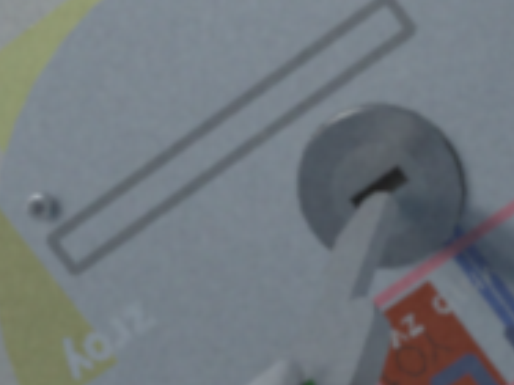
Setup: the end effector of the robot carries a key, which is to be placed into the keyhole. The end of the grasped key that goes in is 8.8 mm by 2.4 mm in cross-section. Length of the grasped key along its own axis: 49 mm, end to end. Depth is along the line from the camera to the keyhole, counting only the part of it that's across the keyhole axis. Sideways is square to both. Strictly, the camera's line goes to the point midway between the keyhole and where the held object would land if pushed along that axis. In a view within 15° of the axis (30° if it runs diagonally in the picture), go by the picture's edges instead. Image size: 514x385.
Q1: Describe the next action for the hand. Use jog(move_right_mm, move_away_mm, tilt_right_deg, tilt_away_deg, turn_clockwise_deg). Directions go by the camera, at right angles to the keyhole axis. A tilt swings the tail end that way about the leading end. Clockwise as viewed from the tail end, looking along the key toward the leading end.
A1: jog(-0.1, 0.1, 0, 0, 0)

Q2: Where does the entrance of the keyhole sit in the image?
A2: [379, 189]

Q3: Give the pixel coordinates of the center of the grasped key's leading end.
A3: [375, 203]

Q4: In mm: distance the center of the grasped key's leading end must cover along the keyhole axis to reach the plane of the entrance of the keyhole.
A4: 3.2 mm

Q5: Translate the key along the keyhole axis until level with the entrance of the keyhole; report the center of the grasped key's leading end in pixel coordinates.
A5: [380, 189]

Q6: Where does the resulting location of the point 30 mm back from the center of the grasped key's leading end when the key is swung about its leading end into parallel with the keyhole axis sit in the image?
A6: [313, 364]
